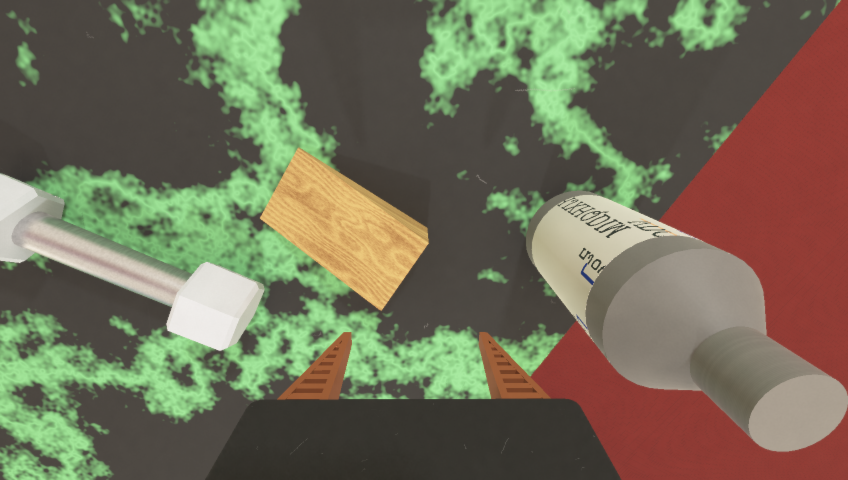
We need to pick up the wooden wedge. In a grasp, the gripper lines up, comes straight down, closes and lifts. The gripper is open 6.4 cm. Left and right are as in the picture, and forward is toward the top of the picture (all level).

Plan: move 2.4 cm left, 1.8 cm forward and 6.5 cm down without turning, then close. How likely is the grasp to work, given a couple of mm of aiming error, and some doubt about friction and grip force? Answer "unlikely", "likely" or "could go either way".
unlikely

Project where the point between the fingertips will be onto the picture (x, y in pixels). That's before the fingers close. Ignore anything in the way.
[379, 257]

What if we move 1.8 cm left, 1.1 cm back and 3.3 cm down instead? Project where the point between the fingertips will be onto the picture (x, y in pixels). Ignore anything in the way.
[385, 322]

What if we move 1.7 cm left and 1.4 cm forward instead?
[379, 313]

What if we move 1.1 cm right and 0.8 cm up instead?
[438, 347]

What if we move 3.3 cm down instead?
[415, 305]
